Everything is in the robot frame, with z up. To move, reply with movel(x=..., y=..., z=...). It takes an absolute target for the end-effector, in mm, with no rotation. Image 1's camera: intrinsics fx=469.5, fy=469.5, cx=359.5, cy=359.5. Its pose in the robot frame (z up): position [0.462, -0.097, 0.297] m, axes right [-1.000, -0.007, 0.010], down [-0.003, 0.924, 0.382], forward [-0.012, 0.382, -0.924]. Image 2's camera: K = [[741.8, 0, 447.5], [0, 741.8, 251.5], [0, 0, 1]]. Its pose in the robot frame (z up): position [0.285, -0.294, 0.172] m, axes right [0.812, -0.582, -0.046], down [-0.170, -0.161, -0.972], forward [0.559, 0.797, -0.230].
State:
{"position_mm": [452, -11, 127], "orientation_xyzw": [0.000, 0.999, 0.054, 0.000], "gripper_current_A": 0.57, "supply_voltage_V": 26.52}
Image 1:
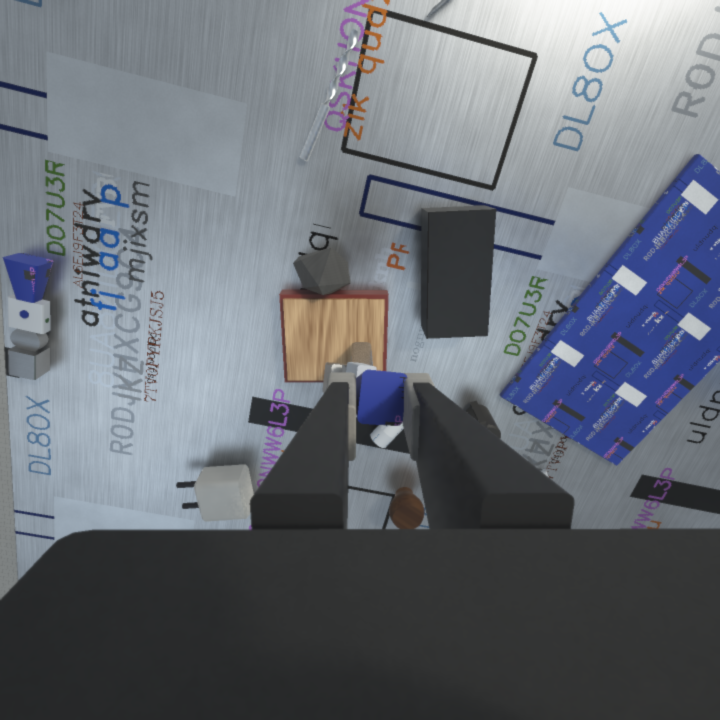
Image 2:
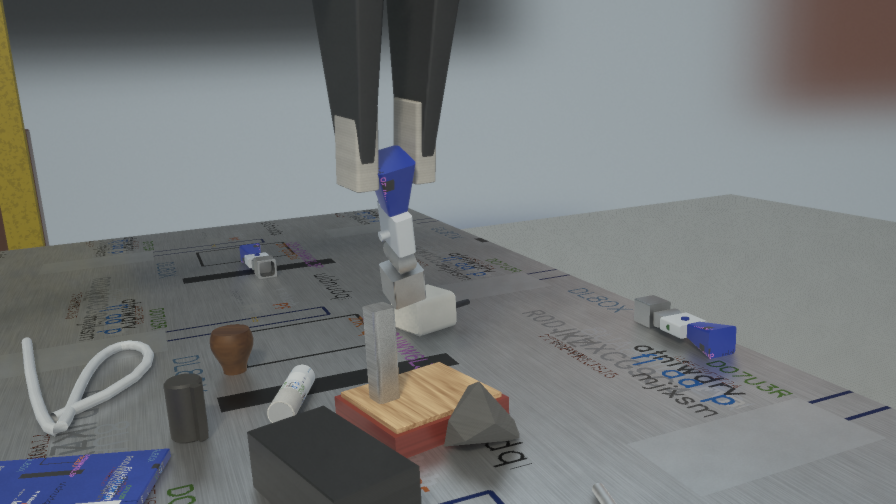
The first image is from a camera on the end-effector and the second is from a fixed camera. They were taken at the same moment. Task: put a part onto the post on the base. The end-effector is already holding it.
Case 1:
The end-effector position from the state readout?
[452, -11, 127]
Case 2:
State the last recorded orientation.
[0.000, 0.999, 0.054, 0.000]
